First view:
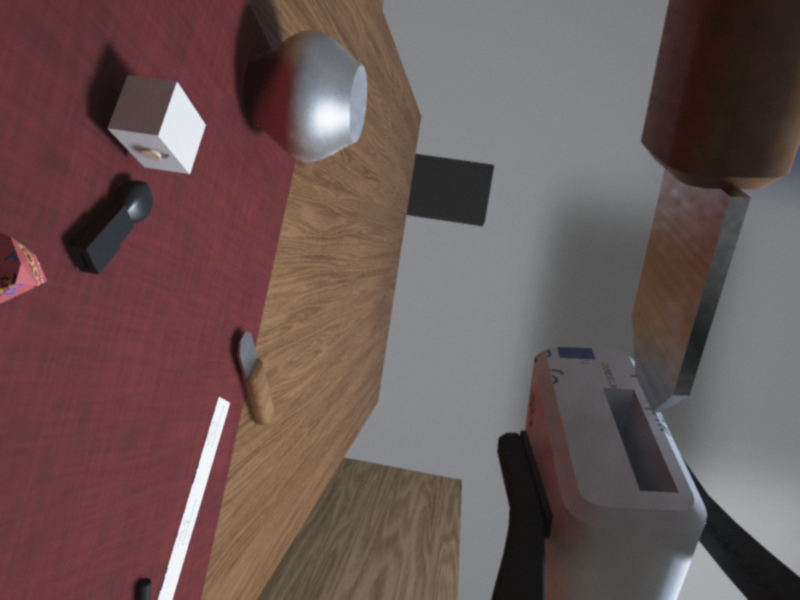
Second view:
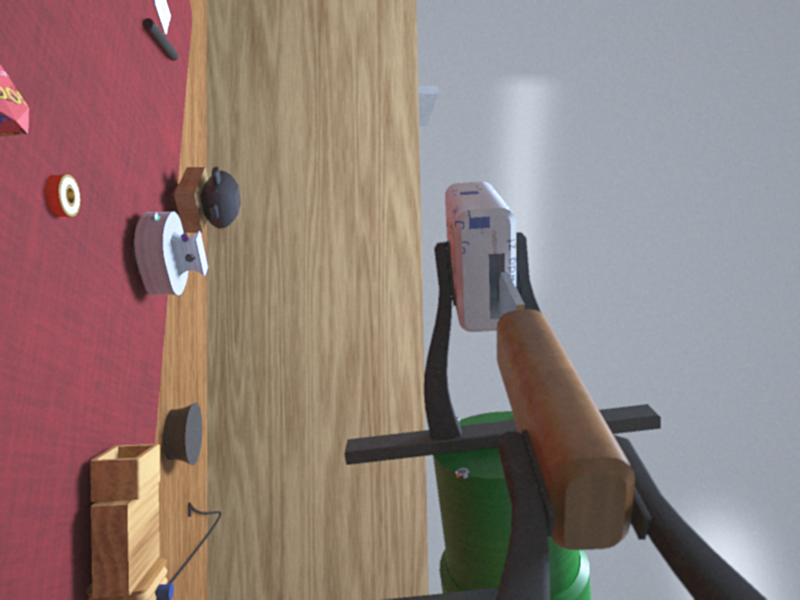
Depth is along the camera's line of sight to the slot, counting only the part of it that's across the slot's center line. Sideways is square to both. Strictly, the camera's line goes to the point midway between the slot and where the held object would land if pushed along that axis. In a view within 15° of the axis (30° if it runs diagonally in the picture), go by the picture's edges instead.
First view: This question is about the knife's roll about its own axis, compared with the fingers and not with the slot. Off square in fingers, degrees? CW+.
-7°

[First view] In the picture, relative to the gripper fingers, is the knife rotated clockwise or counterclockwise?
It's rotated counterclockwise.
